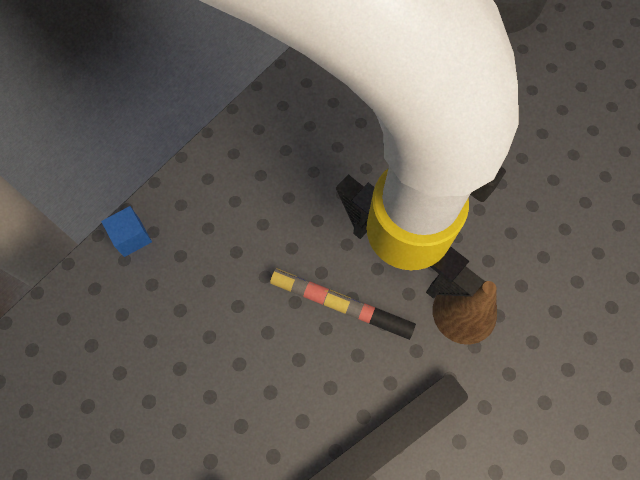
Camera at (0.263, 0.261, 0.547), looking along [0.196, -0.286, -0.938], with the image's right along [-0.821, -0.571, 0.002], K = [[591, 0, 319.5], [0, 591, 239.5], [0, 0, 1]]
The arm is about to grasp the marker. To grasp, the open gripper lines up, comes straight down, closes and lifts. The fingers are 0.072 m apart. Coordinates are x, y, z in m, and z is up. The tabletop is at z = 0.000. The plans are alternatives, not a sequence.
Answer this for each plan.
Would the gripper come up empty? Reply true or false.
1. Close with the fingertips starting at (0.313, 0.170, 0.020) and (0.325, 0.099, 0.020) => true
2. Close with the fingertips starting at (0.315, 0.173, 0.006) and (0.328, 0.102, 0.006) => false
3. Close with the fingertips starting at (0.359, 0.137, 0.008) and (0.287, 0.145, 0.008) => true
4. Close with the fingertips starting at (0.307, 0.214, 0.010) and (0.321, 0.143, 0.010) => true
